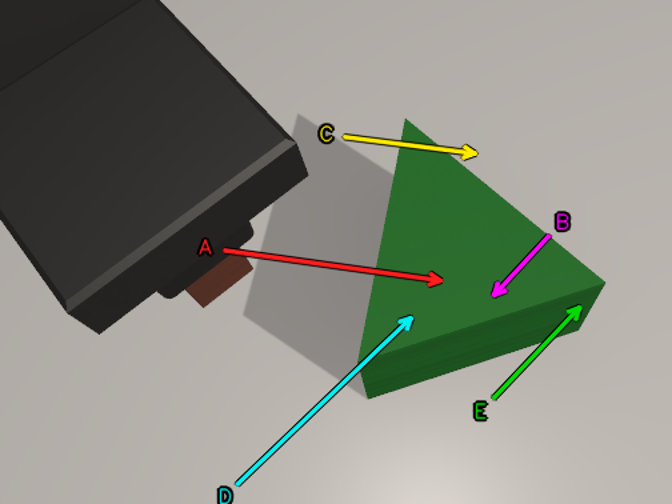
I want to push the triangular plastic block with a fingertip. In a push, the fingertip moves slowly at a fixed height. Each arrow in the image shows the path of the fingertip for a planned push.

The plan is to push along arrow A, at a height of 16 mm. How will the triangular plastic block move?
It slides along with almost no turn.
